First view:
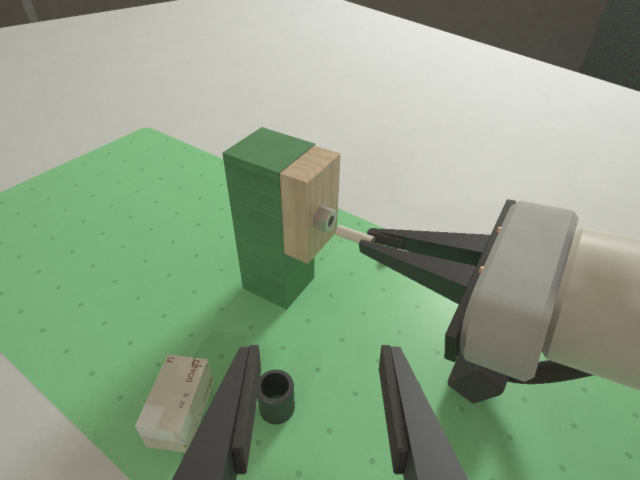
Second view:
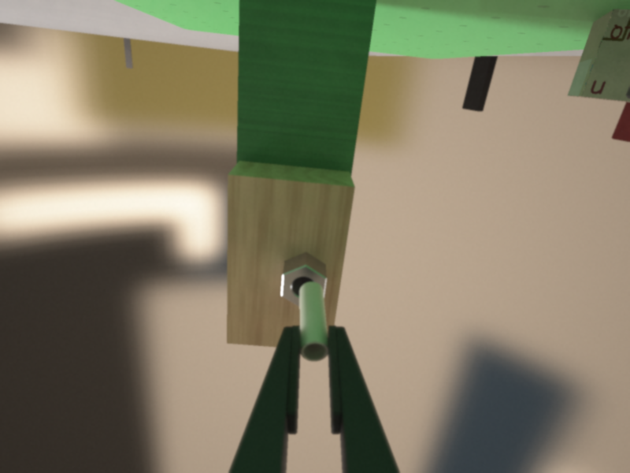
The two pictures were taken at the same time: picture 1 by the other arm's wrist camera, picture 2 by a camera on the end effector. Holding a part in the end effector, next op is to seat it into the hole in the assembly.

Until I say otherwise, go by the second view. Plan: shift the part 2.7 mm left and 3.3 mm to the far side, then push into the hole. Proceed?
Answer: Not yet. Tilt the part's tail end 2° left and 5° to the near side, pivoting on its tip. Then make that move, and slide it straight in.

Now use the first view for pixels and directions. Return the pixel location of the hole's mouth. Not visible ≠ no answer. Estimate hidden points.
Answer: (331, 221)

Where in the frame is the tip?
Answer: (338, 230)

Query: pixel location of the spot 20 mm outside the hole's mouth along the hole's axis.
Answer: (356, 231)

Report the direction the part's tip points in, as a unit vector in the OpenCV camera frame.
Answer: [-0.83, -0.31, 0.46]

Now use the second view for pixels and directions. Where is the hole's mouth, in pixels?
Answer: (303, 287)

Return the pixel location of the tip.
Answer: (311, 291)

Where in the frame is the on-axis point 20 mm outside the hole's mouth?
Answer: (302, 323)

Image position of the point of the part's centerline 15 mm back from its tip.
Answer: (313, 322)

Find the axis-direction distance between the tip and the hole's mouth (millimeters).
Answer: 7.5 mm

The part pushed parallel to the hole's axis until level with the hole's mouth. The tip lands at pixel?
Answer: (311, 279)

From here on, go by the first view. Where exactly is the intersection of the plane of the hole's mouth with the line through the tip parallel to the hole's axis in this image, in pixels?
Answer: (329, 226)

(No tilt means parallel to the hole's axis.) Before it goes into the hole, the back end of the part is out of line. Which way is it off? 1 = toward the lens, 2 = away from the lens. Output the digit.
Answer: 1

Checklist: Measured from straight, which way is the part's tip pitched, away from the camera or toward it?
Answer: The tip is pitched 5° away from the camera.

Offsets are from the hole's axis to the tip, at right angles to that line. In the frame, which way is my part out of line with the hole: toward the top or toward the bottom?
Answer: bottom

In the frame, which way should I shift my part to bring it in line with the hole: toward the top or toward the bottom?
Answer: top
